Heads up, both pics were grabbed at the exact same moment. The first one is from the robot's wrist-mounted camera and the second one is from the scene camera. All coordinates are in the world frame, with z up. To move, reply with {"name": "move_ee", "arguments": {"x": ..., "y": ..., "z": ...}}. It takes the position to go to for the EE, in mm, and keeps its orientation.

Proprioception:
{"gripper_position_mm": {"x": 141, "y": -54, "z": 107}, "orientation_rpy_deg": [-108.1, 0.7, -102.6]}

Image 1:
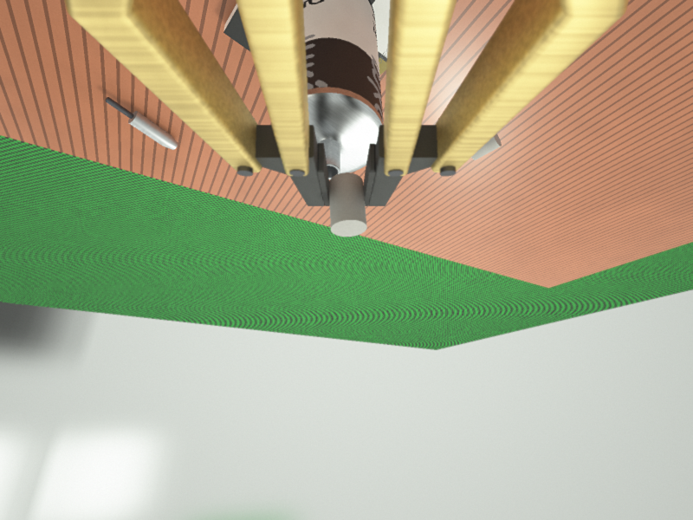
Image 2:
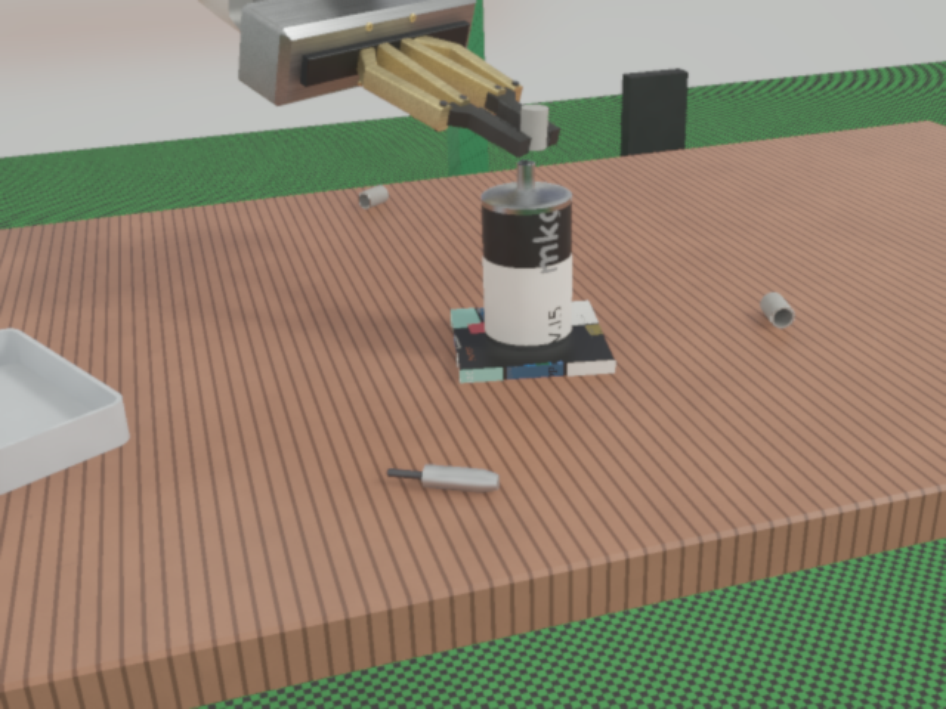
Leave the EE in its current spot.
{"name": "move_ee", "arguments": {"x": 141, "y": -54, "z": 107}}
